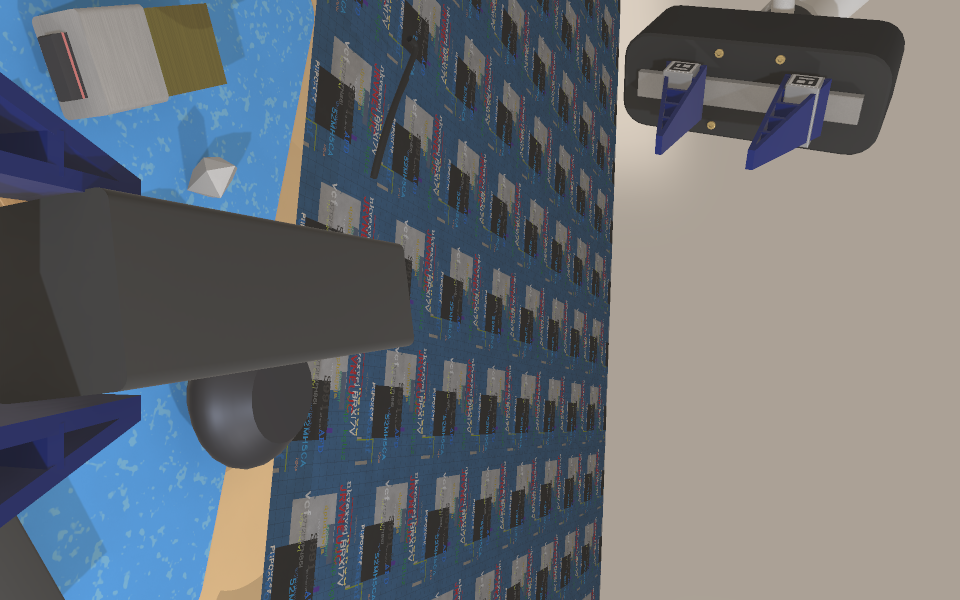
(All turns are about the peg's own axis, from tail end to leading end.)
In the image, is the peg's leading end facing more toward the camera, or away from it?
Away
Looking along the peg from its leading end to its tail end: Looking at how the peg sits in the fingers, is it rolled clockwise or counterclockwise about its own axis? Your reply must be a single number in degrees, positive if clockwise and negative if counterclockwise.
7
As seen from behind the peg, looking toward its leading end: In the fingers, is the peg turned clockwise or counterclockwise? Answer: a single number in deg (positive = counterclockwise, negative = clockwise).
7
